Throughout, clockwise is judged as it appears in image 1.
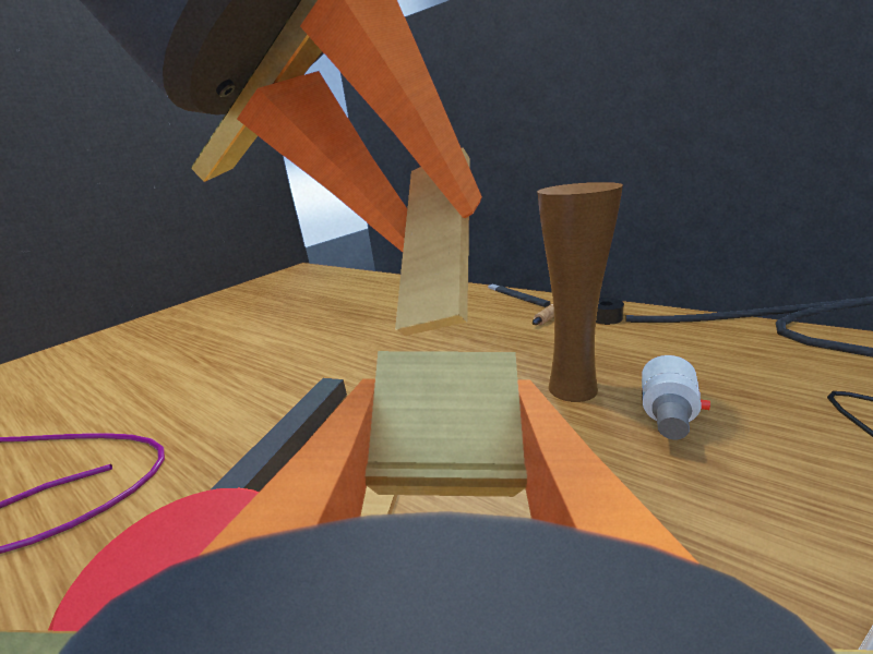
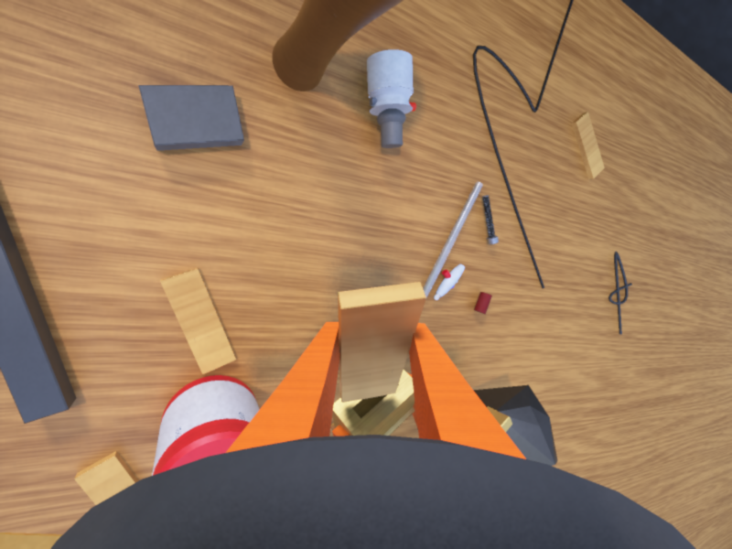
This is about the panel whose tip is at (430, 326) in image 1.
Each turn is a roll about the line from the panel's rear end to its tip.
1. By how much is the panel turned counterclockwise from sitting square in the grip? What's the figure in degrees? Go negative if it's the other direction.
-12.3
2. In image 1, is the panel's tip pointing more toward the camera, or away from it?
Toward
